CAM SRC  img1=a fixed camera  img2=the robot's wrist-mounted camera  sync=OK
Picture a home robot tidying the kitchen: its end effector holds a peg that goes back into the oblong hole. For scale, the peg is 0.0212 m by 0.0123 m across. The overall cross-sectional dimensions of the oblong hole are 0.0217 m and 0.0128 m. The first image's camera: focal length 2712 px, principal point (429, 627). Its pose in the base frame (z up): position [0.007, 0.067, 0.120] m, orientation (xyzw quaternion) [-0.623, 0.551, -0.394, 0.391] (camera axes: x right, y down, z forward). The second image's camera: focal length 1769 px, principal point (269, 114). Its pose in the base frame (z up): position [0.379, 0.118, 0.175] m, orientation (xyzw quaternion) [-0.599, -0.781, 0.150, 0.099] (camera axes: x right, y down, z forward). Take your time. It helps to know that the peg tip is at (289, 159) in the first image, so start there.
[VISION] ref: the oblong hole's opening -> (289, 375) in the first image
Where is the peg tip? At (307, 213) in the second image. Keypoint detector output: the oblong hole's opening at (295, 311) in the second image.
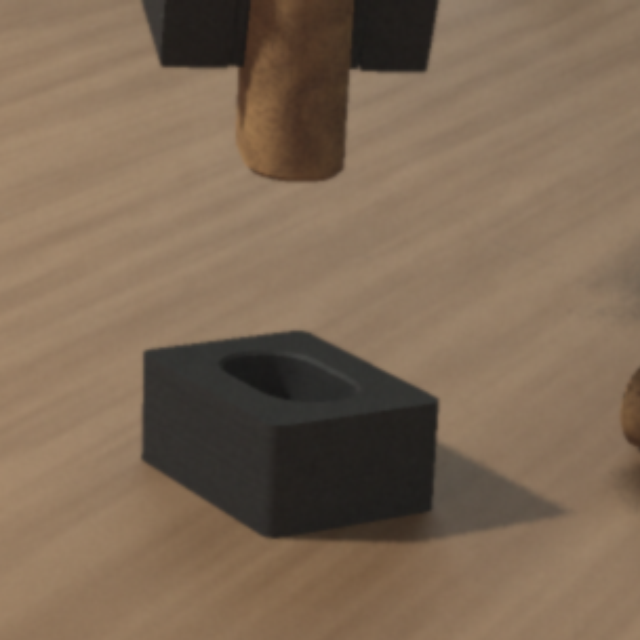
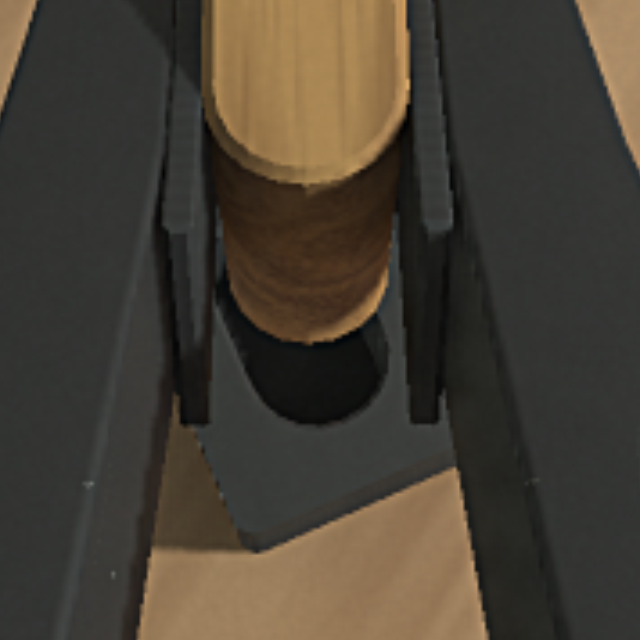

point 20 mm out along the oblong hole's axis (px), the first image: (295, 223)
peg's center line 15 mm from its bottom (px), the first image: (294, 39)
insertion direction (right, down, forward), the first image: [-0.06, 0.92, 0.38]
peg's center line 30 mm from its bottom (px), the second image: (304, 47)
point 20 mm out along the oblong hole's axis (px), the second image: (292, 251)
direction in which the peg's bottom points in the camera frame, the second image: [0.02, 0.40, 0.92]
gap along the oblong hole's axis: 28.2 mm
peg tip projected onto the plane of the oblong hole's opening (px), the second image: (308, 304)
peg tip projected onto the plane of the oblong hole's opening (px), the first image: (280, 377)
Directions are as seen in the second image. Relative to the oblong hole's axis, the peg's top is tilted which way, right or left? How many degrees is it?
0°
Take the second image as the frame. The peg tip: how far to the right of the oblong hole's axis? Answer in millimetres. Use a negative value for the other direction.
1.3
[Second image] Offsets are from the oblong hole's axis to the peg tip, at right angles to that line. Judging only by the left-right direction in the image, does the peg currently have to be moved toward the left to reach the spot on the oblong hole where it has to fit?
Yes
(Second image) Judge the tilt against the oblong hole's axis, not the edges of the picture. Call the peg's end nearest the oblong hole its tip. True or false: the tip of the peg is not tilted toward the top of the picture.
True
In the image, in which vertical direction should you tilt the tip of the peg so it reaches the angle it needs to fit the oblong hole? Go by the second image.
Up
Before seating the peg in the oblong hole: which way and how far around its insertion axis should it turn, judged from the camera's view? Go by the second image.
counterclockwise 23°
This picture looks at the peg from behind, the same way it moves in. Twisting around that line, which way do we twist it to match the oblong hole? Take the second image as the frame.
Counterclockwise.
